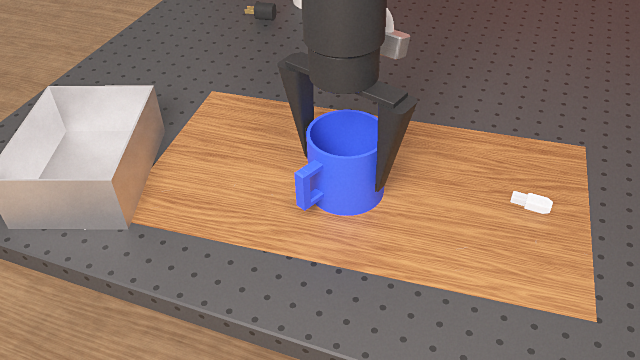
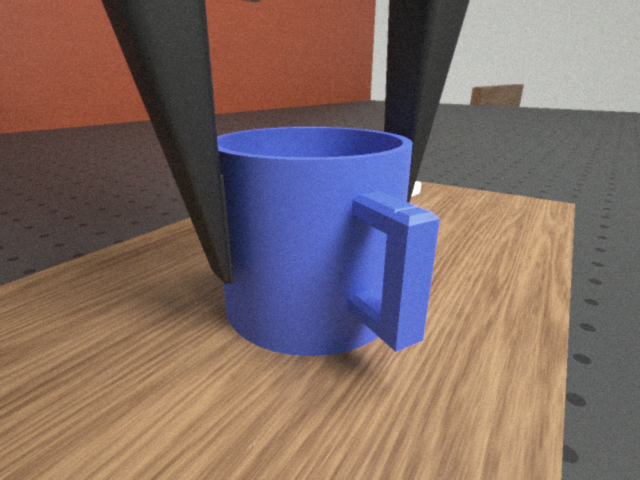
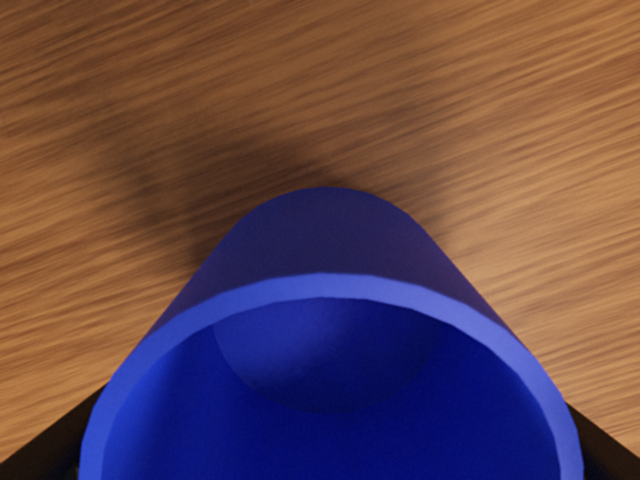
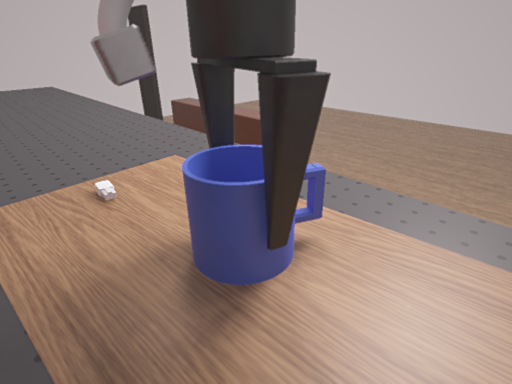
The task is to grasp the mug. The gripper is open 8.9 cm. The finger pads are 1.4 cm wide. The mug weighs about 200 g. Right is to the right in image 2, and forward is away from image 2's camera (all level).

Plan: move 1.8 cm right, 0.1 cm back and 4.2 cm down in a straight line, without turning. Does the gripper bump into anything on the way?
Yes.
